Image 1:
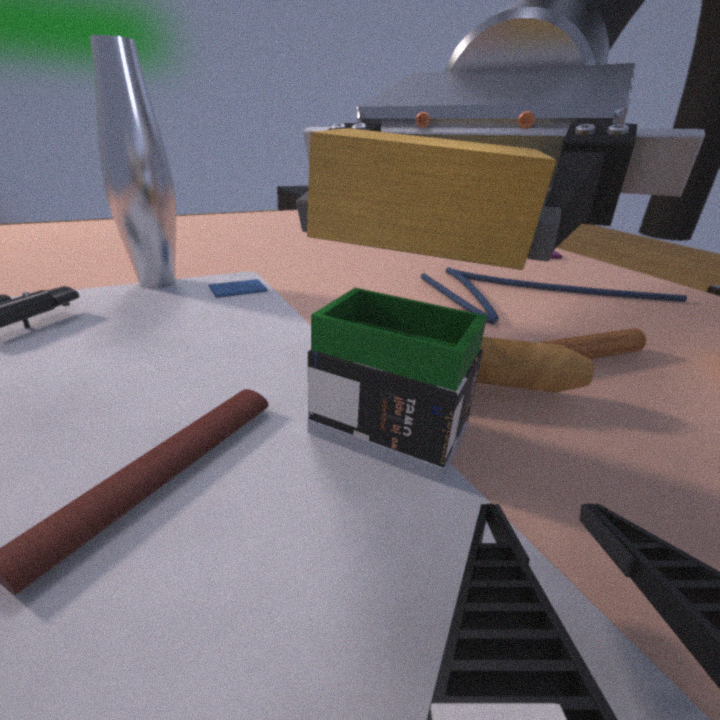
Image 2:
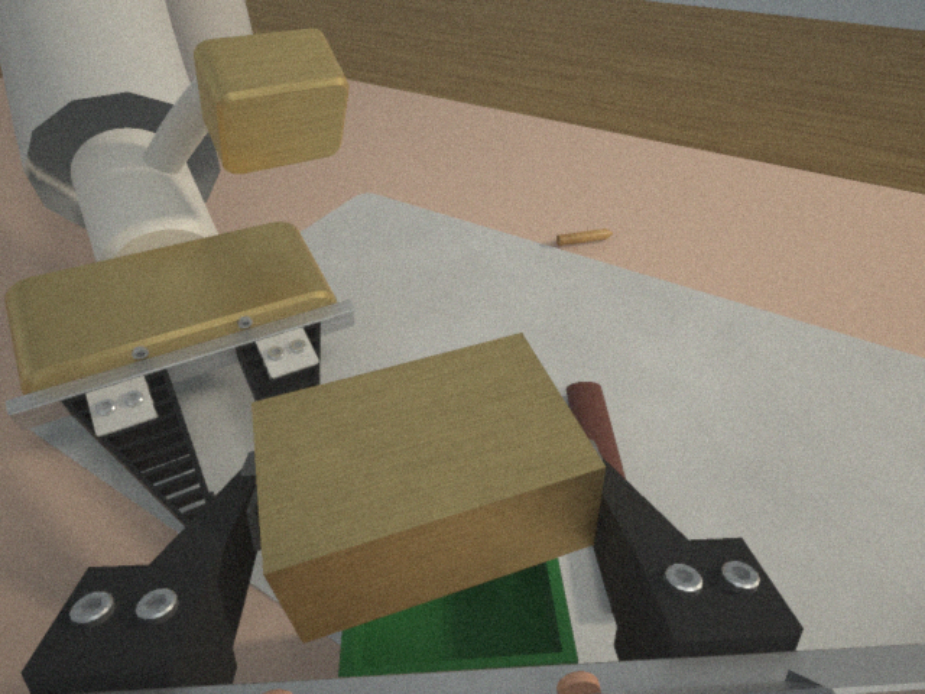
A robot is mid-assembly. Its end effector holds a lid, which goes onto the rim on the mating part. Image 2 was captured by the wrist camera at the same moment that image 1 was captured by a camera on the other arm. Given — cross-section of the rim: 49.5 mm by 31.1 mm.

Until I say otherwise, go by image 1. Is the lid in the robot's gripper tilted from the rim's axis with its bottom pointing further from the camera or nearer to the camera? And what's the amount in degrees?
1° further
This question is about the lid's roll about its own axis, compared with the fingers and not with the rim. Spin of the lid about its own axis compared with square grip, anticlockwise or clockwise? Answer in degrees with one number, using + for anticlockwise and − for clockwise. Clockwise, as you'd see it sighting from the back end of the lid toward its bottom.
14
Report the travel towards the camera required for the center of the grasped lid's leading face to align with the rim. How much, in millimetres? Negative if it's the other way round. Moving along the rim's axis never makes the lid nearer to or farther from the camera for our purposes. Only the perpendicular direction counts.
-6.0
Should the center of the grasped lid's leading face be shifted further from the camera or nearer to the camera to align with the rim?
Further
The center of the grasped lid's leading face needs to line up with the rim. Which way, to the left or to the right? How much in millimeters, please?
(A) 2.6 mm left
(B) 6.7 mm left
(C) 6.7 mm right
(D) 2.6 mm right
A
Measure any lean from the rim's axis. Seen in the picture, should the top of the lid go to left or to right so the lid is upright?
left
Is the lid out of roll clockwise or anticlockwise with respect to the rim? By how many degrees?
14° anticlockwise
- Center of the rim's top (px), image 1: (400,315)
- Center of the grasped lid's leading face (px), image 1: (418,236)
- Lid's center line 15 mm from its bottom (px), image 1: (427,179)
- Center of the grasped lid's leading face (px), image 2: (429,510)
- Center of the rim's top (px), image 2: (455,595)
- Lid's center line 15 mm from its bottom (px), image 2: (420,464)
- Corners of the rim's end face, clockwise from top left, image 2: (349,540), (552,527), (578,660), (337,678)
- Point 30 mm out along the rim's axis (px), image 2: (451,521)
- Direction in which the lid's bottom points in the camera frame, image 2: [0.06, 0.74, 0.66]
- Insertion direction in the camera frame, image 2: [0.01, 0.75, 0.66]
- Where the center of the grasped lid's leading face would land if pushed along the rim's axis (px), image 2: (434,576)
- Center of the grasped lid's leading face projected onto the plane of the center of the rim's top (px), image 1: (408,323)
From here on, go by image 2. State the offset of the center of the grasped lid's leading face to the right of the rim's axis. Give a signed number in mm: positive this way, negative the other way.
-4.3
